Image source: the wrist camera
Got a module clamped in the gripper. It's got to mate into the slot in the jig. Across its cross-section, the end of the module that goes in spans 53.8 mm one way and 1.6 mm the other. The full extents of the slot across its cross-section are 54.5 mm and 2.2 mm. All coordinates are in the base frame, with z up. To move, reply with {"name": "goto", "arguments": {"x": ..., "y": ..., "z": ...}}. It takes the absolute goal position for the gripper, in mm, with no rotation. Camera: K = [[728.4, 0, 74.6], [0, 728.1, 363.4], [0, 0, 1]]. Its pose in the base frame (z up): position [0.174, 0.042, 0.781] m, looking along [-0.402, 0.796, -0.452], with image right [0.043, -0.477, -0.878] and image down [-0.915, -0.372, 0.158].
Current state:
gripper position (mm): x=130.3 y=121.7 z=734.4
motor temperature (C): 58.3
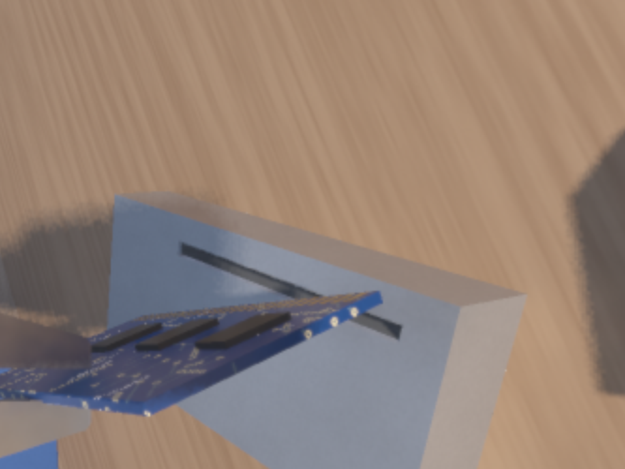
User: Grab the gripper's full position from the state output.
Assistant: x=130.3 y=121.7 z=734.4
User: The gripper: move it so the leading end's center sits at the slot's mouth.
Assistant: {"name": "goto", "arguments": {"x": 129.2, "y": 133.2, "z": 717.2}}
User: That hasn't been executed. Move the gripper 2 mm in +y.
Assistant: {"name": "goto", "arguments": {"x": 130.3, "y": 123.7, "z": 734.4}}
